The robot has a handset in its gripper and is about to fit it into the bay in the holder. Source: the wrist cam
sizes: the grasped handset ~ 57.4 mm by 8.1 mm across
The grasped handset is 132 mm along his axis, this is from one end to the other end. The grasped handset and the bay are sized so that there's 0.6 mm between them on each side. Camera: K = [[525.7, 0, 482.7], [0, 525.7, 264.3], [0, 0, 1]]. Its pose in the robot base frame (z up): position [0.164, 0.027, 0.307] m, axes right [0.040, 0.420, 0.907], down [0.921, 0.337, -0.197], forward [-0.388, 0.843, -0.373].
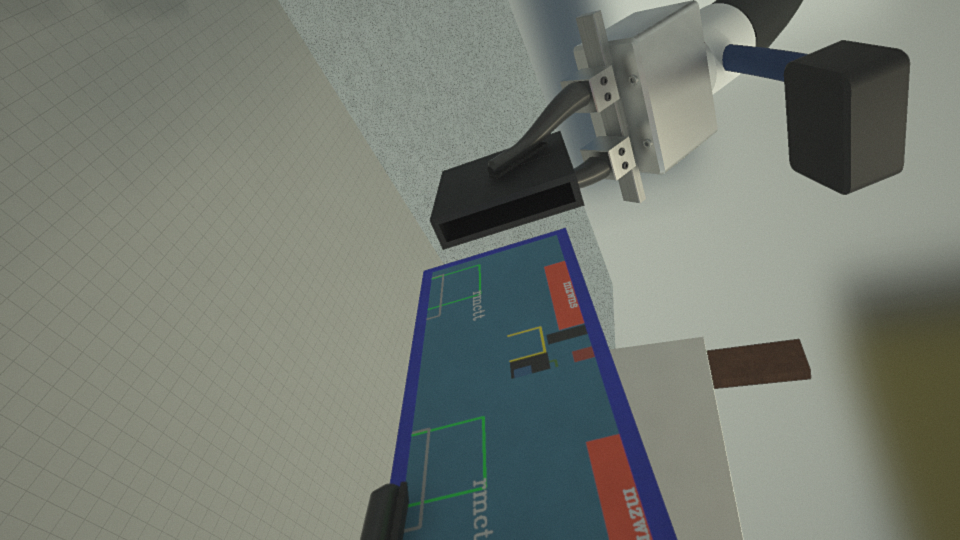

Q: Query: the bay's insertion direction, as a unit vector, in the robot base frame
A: [-0.80, 0.57, -0.20]
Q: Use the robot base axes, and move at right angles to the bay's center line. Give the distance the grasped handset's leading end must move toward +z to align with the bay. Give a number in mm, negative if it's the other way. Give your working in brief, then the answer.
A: Move to the right ≈ 4.2 mm, along [0.04, 0.39, 0.92]
Move away from the viewer ≈ -6.5 mm, along [0.60, 0.73, -0.33]
z: 4.2 × 0.92 + -6.5 × -0.33 = 6.0 mm
=> 6.0
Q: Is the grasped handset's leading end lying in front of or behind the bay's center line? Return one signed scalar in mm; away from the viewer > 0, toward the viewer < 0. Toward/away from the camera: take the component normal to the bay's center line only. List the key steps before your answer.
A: Tip at (496, 256), bay at (506, 213)
Gap along the axis ≈ 25.8 mm
Pushed straight in, it lands at (496, 227)
Its miss has a component of 13.8 px away from the viewer
Scale that way ≈ 2.11 px/mm
Offset = 13.8 / 2.11 = 6.5 mm
=> 6.5
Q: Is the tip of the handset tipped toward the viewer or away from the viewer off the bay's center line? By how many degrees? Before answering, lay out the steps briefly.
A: If it were straight, the handset would be seen about 30° from end-on
It's seen about 29° from end-on
Its back end leans 30 - 29 = 1° toward the viewer, so its tip points away from the viewer
=> 1 degree away
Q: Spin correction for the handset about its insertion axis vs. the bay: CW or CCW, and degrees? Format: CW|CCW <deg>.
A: CCW 2
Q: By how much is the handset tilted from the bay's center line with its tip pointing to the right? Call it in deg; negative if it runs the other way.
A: -3
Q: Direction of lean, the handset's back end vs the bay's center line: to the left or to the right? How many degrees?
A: 3 degrees right
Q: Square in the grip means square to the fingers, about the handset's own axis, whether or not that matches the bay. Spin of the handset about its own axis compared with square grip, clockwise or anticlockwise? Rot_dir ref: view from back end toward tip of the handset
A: Anticlockwise
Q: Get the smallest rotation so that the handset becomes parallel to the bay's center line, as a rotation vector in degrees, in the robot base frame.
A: [2, 2, 0]
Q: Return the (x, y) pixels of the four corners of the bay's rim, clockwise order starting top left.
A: (438, 224), (570, 181), (576, 201), (446, 242)
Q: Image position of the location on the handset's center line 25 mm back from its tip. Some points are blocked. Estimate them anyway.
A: (499, 291)
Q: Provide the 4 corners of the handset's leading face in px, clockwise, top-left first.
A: (428, 270), (562, 229), (566, 242), (433, 281)
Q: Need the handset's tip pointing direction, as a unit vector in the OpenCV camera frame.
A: [-0.02, -0.49, 0.87]
